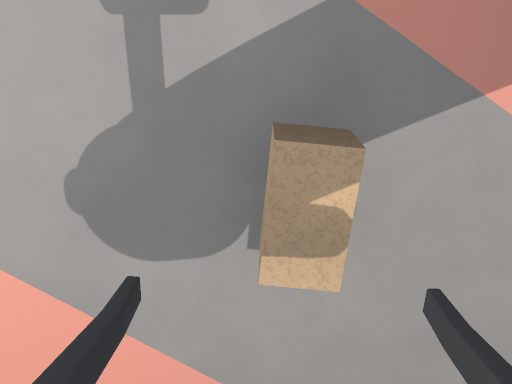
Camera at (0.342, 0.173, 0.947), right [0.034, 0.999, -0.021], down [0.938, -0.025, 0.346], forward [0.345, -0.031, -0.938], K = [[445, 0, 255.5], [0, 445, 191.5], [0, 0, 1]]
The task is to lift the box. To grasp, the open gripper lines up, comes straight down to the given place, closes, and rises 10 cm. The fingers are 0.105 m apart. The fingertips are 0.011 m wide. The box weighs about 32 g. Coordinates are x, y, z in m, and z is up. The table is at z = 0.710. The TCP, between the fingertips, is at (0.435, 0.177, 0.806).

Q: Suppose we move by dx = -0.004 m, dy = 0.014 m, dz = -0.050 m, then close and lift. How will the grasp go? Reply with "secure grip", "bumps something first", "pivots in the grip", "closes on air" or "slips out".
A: closes on air

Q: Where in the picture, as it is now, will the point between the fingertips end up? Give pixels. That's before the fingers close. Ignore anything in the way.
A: (307, 227)

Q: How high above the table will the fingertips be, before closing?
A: 0.046 m
